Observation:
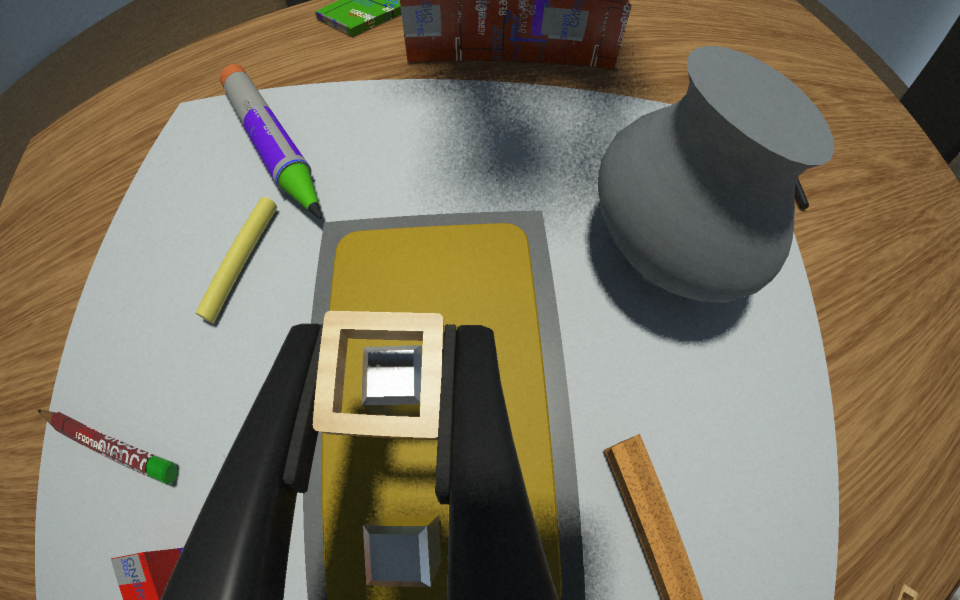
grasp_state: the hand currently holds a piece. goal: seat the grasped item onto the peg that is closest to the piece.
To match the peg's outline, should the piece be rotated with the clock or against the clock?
against
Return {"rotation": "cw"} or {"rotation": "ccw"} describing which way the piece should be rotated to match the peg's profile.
{"rotation": "ccw"}
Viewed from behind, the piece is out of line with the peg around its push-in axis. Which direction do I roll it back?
Counterclockwise
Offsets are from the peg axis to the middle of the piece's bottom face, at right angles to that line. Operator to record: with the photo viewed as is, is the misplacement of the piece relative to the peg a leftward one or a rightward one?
Rightward
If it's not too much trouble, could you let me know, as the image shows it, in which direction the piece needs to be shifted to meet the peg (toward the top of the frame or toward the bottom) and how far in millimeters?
Toward the top of the frame, 4 mm
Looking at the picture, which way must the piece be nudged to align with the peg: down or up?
Up
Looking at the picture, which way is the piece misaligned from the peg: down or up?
Down
